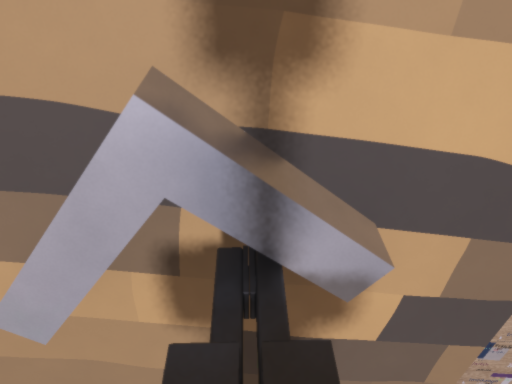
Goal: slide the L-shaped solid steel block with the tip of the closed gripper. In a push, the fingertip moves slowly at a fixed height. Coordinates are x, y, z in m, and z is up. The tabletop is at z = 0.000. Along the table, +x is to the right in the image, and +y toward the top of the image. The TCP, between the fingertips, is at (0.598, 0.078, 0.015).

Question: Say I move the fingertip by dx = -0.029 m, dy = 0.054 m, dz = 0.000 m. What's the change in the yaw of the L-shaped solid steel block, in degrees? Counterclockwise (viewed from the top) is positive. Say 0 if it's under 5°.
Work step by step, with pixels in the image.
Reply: The push goes from (248, 257) to (157, 140).
In the image, it goes mostly up.
The center of mass is at (170, 219).
The push's line passes right of the center of mass.
Pushing up, right of the center of mass, turns it counterclockwise.
Answer: 27

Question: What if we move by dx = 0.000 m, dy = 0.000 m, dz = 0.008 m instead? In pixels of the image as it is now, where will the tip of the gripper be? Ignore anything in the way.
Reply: (249, 271)

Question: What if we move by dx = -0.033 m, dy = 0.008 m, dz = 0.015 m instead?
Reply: (159, 273)
